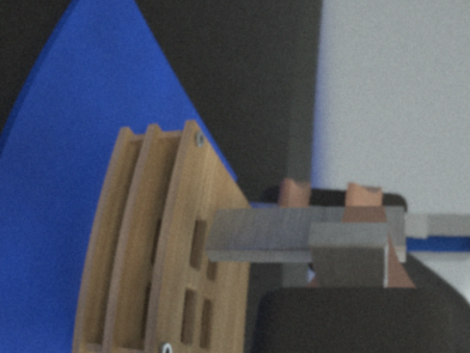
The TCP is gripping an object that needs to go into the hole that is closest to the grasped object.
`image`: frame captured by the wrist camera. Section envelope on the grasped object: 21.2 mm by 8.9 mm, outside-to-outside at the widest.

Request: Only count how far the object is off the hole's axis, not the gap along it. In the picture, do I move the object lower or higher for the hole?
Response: Move it lower in the picture.
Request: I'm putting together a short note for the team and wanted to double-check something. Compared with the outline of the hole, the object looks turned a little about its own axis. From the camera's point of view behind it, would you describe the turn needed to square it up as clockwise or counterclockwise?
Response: Counterclockwise
